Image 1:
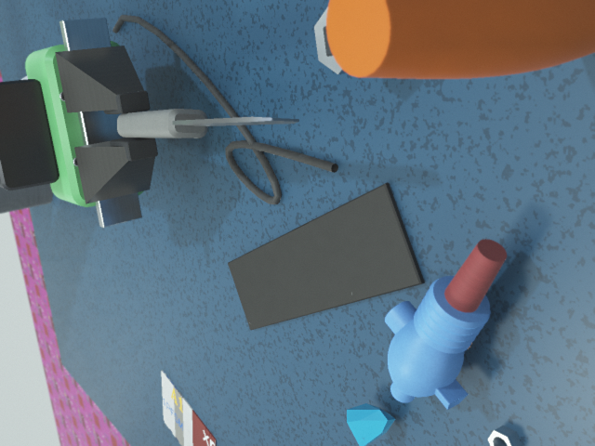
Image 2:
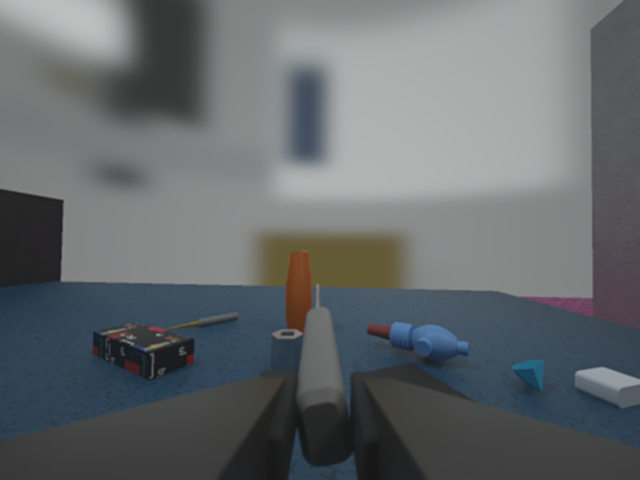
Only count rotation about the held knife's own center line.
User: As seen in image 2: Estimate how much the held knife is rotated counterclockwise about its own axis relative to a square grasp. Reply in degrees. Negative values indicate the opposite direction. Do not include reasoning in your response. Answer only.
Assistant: 11
